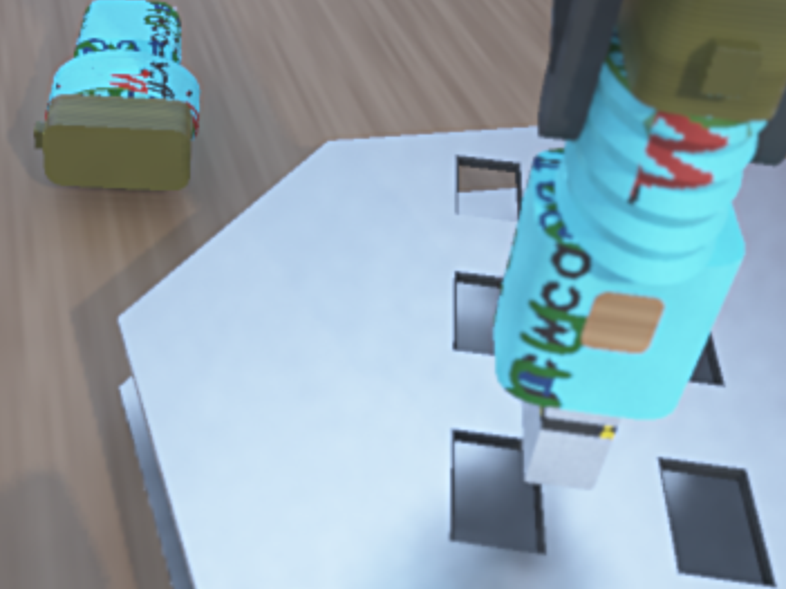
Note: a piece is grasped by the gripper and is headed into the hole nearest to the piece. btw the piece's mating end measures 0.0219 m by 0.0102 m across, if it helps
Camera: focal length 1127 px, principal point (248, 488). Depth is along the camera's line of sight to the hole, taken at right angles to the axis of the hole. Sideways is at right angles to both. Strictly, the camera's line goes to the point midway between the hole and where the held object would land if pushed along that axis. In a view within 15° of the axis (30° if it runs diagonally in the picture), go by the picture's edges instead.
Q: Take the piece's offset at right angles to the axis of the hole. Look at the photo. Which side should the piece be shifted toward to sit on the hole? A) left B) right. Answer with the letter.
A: A
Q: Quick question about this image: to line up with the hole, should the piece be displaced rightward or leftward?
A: It should be displaced leftward.
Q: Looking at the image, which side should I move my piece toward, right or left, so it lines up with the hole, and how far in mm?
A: Left, 6.2 mm
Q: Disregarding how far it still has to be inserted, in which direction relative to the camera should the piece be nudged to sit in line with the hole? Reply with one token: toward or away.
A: toward
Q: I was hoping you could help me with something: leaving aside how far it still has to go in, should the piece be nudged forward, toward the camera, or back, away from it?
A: forward
